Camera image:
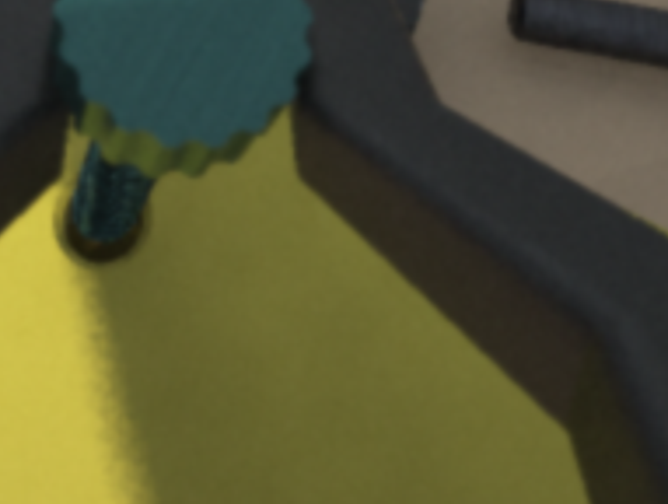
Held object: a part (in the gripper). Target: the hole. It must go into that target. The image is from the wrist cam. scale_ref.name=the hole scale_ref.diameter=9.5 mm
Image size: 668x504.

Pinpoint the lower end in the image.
(104, 206)

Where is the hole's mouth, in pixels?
(102, 216)

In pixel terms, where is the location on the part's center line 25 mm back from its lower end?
(131, 141)

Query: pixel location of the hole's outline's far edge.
(95, 174)

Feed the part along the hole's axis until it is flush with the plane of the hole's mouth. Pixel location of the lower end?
(104, 209)

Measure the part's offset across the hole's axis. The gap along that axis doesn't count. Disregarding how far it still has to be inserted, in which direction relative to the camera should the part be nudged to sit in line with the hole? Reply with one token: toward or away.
toward

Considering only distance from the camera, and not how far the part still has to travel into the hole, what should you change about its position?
Move it closer to the camera

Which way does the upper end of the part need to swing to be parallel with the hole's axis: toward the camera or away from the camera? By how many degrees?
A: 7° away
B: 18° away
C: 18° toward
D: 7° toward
A

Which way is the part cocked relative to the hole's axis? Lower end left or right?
Left

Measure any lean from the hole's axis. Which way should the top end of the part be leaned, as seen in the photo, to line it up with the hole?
Left
